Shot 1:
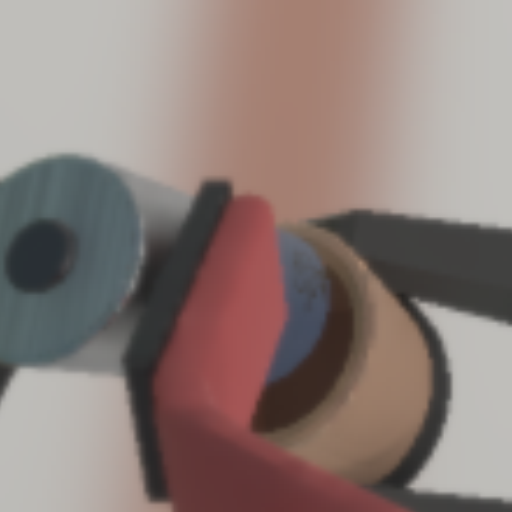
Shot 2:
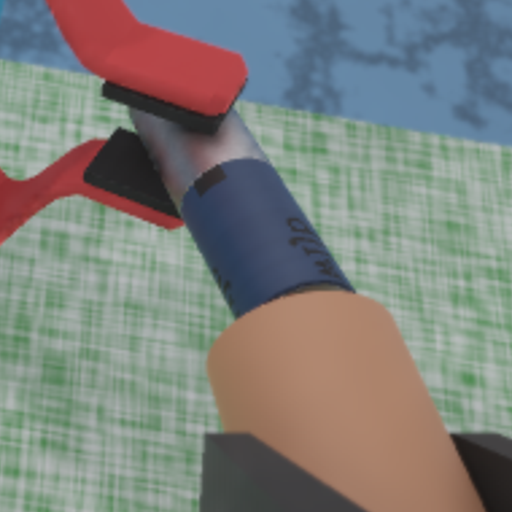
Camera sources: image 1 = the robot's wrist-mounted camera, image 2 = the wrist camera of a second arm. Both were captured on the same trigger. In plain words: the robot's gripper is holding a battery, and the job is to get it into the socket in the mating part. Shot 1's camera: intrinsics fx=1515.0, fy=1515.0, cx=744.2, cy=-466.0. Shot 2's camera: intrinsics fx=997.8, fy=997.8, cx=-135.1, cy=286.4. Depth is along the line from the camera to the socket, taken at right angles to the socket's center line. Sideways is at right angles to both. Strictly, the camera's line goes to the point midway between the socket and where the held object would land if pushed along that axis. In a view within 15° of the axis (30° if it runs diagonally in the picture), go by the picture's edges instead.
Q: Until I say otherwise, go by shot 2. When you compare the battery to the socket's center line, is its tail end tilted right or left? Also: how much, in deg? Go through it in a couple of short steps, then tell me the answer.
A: Tip at [302, 320]
30 mm back along its center line: [215, 174]
If it were straight, that would be at [241, 166]
The difference has a component of 26.9 px left
At about 7.25 px/mm, that's 26.9 / 7.25 = 3.7 mm
Its tail end leans asin(3.7 / 30) = 7° that way, so its tip points right
=> Left, 7 degrees
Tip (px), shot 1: [259, 307]
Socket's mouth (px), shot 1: [267, 336]
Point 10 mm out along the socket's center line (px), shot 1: [241, 317]
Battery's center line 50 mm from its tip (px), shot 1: [45, 256]
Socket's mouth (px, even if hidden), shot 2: [298, 349]
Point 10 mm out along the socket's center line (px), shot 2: [275, 290]
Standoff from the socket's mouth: 4.7 mm
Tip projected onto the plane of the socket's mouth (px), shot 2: [313, 349]
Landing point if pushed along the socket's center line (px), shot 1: [270, 316]
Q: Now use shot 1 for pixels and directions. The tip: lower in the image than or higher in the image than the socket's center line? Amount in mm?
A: Higher, 1.9 mm
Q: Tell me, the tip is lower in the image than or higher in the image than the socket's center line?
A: Higher
